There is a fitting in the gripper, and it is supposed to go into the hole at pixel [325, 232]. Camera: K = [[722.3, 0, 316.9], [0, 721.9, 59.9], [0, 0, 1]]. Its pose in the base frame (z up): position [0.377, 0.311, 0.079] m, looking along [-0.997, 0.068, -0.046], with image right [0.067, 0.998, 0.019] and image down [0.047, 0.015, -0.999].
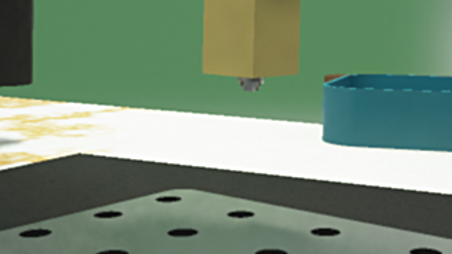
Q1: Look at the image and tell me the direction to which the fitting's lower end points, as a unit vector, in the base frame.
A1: [-0.02, -0.01, -1.00]

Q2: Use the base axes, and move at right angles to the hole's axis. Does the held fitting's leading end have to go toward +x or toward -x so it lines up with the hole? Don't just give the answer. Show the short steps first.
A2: Move to the right ≈ 26.3 mm, along [0.03, 1.00, 0.00]
Move further from the camera ≈ -7.9 mm, along [-1.00, 0.03, 0.00]
x: 26.3 × 0.03 + -7.9 × -1.0 = 8.7 mm
So: +x

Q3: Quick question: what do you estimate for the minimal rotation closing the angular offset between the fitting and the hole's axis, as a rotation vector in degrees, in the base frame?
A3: [1, -1, 0]

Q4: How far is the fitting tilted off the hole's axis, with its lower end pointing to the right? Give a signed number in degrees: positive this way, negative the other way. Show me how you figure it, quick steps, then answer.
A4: Lower end at [250, 90]
20 mm back along its center line: [252, 32]
If it were straight, that would be at [251, 32]
The difference has a component of 0.7 px to the right
At about 2.93 px/mm, that's 0.7 / 2.93 = 0.2 mm
Its tail end leans asin(0.2 / 20) = 1° that way, so its lower end points to the left
So: -1

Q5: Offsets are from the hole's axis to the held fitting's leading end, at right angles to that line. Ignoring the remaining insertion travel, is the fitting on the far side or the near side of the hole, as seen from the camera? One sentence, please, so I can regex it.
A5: It is on the far side.

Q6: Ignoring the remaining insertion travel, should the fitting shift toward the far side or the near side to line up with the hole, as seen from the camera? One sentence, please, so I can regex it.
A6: It should shift toward the near side.

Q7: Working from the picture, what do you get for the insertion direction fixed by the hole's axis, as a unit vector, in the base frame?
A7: [0.00, 0.00, -1.00]

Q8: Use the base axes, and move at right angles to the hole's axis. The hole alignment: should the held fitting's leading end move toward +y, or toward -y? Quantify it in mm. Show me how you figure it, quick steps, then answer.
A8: Move to the right ≈ 26.3 mm, along [0.03, 1.00, 0.00]
Move further from the camera ≈ -7.9 mm, along [-1.00, 0.03, 0.00]
y: 26.3 × 1.0 + -7.9 × 0.03 = 26.1 mm
So: 26.1 mm +y

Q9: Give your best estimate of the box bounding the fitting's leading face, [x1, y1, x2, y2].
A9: [243, 89, 257, 91]

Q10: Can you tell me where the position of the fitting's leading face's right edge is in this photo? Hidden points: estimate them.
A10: [257, 90]

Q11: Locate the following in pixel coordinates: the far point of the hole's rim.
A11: [324, 227]

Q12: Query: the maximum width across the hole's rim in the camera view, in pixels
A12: 30

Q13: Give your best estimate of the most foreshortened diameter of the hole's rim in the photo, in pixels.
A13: 9

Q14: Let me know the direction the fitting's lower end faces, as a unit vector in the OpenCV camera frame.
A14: [-0.03, 1.00, 0.07]

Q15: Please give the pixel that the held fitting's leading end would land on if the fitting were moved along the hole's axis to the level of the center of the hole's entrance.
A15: [248, 225]
